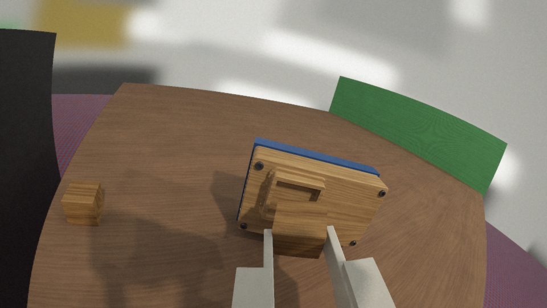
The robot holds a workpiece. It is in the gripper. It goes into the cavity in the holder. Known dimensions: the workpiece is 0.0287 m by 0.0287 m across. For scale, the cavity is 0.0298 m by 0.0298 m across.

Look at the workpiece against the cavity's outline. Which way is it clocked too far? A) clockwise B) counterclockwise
B

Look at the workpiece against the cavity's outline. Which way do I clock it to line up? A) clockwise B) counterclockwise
A

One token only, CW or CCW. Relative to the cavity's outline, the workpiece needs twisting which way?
CW

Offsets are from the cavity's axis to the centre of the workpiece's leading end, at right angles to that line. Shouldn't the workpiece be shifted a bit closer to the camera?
Yes

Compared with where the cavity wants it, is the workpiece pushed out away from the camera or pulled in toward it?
Pushed out

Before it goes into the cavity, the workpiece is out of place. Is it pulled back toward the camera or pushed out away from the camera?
Pushed out

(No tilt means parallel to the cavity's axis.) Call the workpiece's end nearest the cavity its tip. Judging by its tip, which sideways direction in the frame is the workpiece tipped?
Right

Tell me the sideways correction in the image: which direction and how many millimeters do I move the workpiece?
Left, 4.5 mm

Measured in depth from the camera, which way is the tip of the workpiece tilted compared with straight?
Toward the camera
